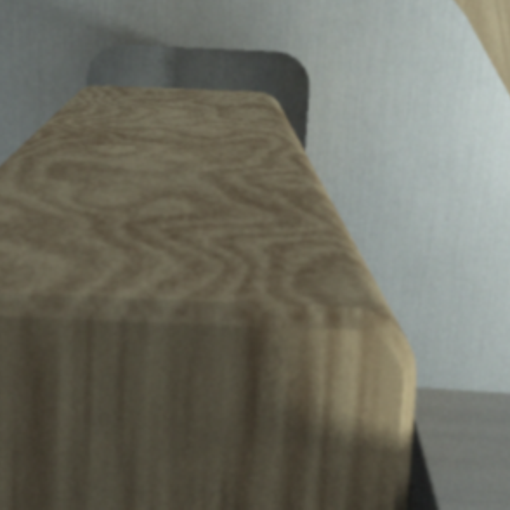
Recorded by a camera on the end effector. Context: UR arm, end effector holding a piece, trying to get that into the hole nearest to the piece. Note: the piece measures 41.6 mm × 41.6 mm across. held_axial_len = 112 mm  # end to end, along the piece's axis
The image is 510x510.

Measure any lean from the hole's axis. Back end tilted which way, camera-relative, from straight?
Toward the camera.

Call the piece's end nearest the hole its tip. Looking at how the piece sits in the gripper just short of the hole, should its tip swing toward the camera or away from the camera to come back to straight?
Its tip should swing 7° toward the camera.

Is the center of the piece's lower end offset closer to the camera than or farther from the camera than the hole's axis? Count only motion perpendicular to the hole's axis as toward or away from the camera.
Farther

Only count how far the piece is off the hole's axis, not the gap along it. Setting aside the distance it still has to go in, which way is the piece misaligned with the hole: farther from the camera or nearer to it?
Farther

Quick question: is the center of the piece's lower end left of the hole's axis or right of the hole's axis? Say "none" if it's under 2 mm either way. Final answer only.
Left

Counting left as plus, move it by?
-3.2 mm

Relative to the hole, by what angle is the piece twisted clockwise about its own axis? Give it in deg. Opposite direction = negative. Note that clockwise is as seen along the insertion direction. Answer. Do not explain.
0

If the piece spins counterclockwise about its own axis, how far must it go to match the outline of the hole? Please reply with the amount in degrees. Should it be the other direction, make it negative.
0

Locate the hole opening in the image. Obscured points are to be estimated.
(195, 154)

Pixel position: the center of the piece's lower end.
(173, 190)

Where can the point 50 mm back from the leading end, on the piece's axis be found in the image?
(160, 278)

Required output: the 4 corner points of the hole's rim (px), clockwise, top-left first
(86, 43), (312, 52), (297, 260), (86, 249)

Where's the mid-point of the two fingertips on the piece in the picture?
(135, 464)

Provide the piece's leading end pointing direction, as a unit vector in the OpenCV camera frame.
[0.01, -0.14, 0.99]

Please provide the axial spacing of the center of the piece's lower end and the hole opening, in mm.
14.0 mm

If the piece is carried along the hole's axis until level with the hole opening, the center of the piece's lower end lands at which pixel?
(178, 167)

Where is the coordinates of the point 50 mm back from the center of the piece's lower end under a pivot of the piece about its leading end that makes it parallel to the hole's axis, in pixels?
(149, 318)
